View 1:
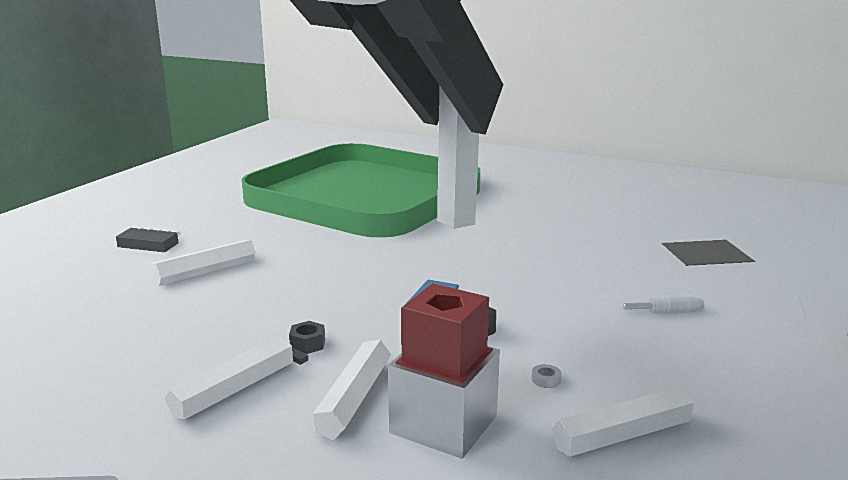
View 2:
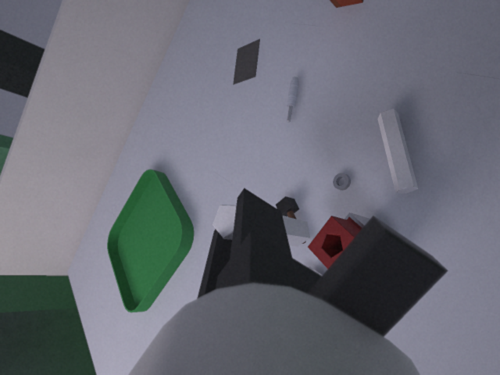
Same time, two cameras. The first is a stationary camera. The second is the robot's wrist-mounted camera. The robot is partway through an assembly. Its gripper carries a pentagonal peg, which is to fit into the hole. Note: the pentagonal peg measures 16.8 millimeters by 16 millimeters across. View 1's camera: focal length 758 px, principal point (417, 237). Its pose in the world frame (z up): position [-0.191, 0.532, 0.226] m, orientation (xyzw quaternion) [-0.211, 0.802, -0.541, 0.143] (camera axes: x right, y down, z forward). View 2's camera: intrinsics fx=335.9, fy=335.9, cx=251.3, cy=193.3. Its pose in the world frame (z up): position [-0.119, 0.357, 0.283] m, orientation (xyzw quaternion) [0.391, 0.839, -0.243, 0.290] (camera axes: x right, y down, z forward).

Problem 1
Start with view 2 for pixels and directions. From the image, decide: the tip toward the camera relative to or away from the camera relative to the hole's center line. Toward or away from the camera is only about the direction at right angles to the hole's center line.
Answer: away

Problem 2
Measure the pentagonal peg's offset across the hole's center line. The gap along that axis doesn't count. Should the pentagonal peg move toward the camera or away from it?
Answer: toward

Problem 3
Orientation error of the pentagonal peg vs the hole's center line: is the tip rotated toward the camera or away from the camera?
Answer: away

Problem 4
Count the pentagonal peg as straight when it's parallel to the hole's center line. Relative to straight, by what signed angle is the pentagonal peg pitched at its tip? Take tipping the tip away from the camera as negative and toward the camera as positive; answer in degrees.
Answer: -6°

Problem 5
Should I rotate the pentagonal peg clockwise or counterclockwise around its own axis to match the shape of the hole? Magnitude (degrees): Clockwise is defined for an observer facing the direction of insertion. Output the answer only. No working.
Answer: 0°

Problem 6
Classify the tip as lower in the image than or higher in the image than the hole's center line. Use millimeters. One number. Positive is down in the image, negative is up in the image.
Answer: -4.7

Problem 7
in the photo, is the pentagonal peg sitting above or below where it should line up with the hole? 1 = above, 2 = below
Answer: 1
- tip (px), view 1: (457, 220)
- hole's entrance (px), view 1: (445, 301)
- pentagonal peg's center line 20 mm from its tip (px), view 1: (458, 178)
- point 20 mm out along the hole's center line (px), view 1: (446, 261)
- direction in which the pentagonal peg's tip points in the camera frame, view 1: [0.00, 0.89, 0.46]
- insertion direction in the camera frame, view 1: [0.00, 0.93, 0.37]
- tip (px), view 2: (299, 232)
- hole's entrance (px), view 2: (332, 244)
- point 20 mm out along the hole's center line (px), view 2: (316, 242)
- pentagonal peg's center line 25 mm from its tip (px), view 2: (277, 228)
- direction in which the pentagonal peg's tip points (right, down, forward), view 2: [0.60, 0.17, 0.78]
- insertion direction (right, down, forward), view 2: [0.68, 0.18, 0.71]
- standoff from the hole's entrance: 38.6 mm
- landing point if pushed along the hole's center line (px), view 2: (330, 237)
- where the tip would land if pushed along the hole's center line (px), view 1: (455, 299)

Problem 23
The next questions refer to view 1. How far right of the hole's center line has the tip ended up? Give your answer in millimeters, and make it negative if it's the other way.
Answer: 4.4
